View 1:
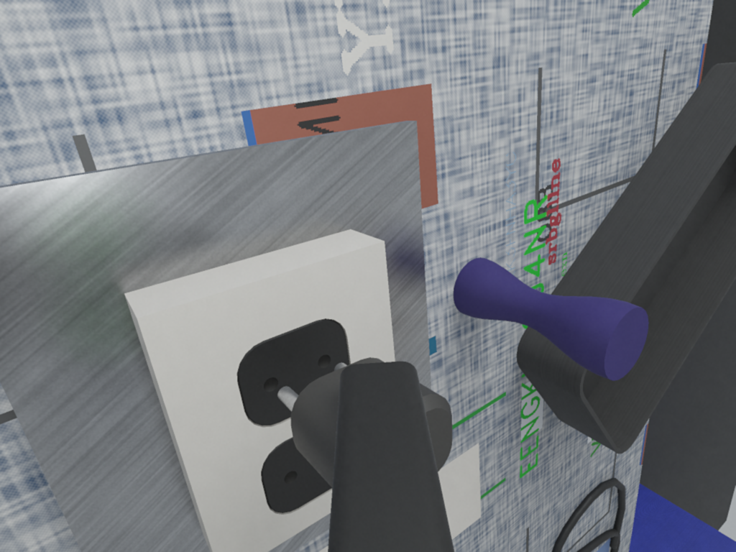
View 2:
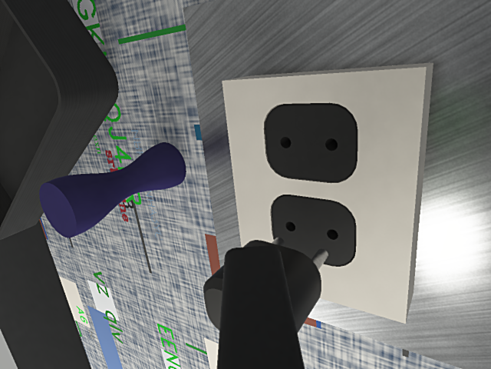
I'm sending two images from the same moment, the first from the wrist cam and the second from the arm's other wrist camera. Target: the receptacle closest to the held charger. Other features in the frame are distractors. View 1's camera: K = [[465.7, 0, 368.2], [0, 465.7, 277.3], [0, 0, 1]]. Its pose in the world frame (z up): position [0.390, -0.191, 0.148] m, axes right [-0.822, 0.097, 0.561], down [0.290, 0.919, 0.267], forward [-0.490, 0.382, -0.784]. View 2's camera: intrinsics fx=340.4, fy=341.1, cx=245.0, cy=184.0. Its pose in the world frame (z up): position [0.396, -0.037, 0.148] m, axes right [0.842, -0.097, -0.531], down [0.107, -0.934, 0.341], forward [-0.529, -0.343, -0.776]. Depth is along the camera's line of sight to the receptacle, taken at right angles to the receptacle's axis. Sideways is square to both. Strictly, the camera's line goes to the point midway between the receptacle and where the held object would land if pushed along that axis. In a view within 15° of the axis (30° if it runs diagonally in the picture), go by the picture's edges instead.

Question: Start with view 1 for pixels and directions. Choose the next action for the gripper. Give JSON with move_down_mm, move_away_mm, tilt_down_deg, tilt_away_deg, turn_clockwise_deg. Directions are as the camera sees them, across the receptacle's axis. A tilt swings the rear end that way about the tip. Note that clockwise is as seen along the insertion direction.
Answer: {"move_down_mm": 1.2, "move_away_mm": 2.1, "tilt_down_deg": 3, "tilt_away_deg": 1, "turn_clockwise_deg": -2}
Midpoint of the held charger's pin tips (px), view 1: (312, 380)
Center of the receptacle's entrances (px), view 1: (298, 372)
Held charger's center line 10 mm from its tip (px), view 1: (329, 394)
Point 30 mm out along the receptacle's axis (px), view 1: (347, 420)
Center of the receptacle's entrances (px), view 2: (310, 230)
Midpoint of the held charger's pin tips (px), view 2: (301, 246)
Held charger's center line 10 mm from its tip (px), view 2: (289, 260)
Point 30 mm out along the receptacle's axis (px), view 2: (278, 267)
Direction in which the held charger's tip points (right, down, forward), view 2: [0.55, -0.37, 0.74]
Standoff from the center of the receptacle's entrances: 10.3 mm
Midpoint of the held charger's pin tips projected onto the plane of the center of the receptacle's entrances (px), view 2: (310, 235)
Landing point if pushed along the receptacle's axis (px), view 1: (297, 366)
